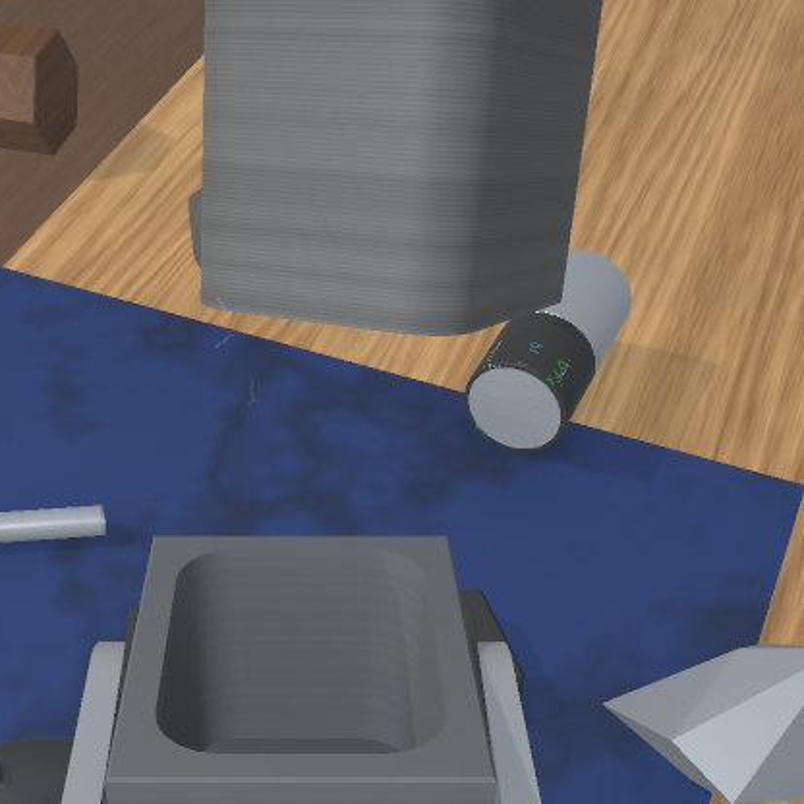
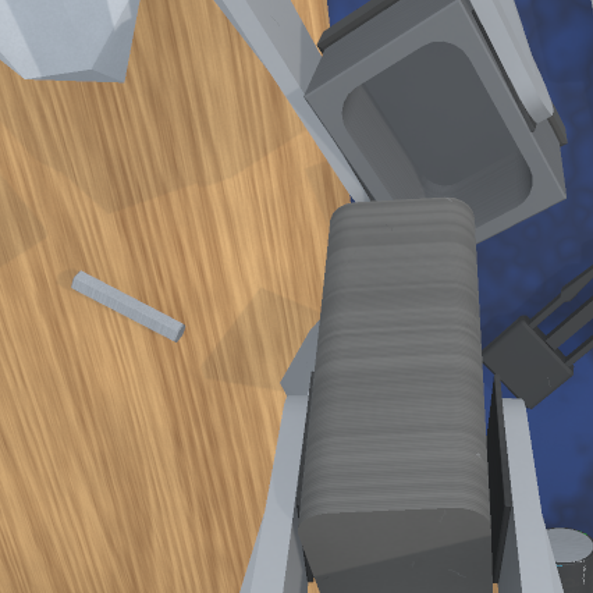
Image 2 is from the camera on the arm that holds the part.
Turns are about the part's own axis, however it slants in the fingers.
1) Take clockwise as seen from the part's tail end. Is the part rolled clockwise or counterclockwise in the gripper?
Counterclockwise
